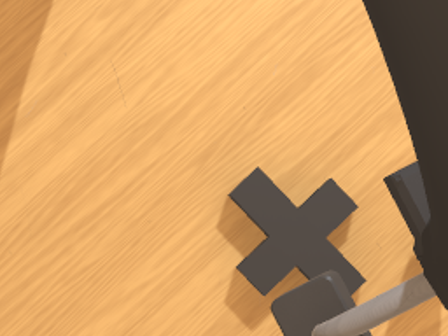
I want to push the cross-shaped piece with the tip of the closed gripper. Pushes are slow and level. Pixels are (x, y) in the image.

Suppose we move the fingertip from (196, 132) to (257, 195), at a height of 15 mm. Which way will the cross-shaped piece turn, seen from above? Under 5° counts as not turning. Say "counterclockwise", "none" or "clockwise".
none
